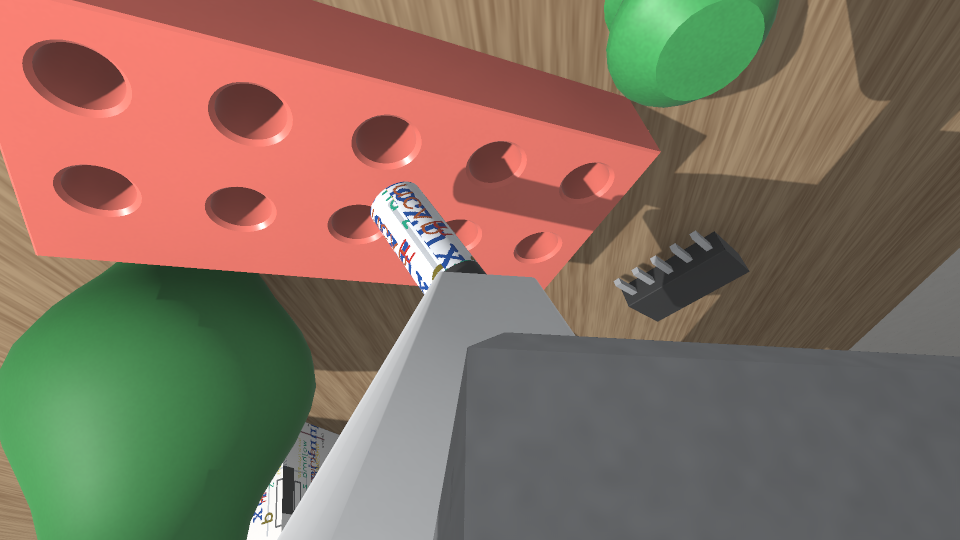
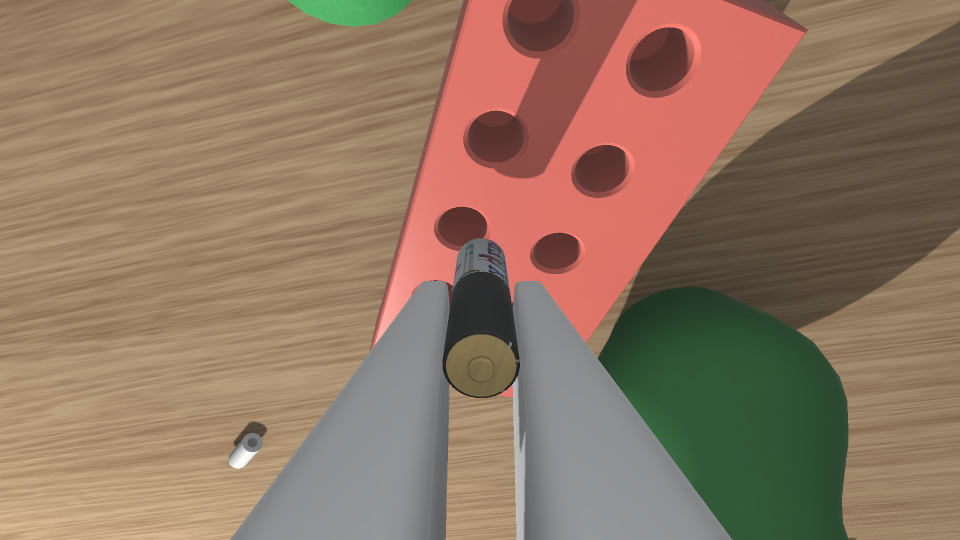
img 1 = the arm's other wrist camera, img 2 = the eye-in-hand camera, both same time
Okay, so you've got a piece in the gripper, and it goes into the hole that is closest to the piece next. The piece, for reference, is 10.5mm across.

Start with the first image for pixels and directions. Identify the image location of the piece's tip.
[395, 202]

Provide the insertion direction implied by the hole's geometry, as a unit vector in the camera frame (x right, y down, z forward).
[-0.20, -0.80, 0.57]

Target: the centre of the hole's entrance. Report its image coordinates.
[387, 143]

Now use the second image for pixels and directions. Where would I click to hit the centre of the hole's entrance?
[462, 229]

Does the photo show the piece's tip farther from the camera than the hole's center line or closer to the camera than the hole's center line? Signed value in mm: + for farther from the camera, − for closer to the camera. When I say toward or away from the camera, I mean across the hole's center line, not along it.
-0.4

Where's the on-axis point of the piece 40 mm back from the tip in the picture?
[481, 351]

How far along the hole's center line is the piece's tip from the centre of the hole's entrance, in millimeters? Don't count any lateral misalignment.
11.5 mm

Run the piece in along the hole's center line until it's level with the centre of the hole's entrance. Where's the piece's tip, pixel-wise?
[481, 228]

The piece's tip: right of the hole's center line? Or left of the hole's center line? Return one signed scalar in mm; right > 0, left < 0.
4.4

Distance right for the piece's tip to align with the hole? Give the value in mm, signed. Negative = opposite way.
-4.4

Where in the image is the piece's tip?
[481, 261]

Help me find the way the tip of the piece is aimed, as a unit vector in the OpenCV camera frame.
[0.00, -0.34, 0.94]

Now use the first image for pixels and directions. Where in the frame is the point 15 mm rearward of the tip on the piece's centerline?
[435, 258]

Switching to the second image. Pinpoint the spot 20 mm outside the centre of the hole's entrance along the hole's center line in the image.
[459, 289]

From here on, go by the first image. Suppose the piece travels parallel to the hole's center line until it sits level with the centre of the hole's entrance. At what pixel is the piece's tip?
[389, 161]

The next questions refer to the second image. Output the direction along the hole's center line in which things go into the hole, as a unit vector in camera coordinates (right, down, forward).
[0.00, -0.67, 0.75]

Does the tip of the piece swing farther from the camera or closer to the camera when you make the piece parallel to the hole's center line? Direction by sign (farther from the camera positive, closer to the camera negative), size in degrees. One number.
-22

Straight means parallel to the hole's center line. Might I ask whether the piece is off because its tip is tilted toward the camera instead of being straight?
No
